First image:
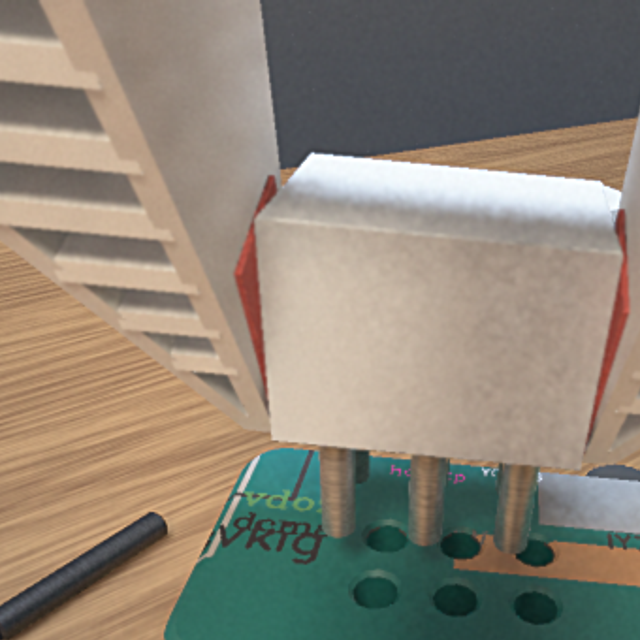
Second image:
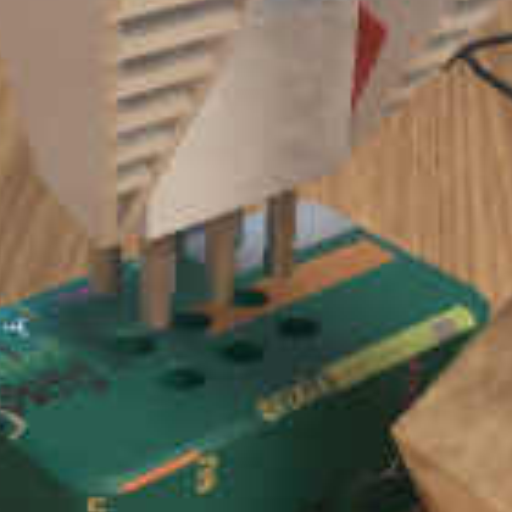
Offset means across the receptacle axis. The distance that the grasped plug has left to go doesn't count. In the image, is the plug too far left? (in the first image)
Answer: Yes
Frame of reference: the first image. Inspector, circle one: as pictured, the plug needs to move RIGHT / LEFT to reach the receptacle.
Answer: Right
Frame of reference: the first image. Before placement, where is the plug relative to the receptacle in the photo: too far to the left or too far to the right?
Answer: It's too far to the left.
